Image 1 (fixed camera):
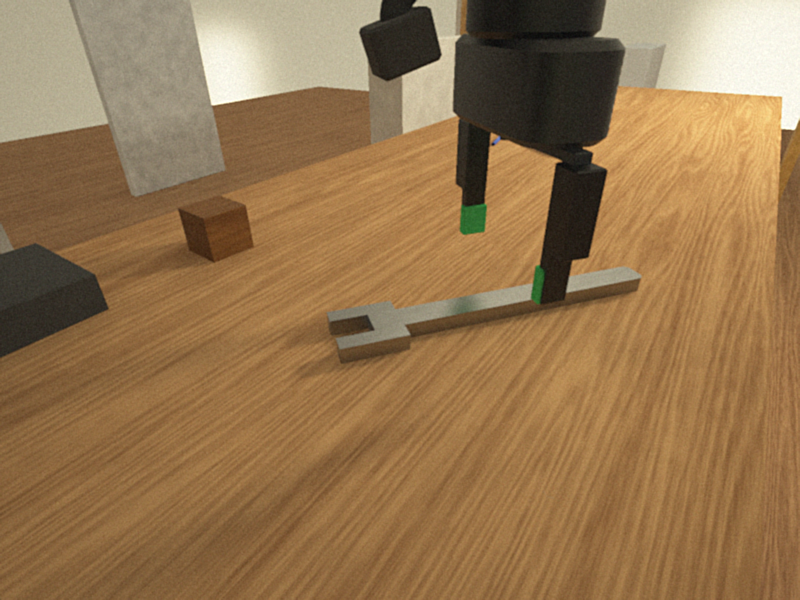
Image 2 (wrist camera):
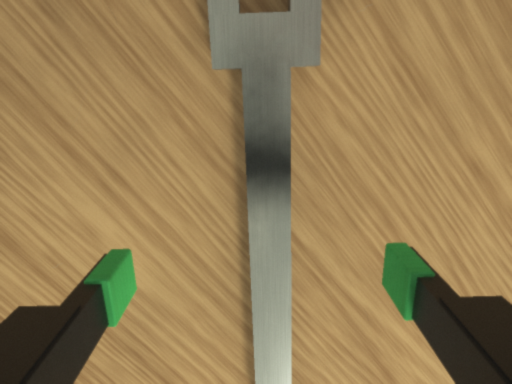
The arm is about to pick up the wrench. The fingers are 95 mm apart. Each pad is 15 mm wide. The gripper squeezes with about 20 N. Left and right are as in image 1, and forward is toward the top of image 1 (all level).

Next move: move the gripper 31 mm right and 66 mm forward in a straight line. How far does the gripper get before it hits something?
All the way
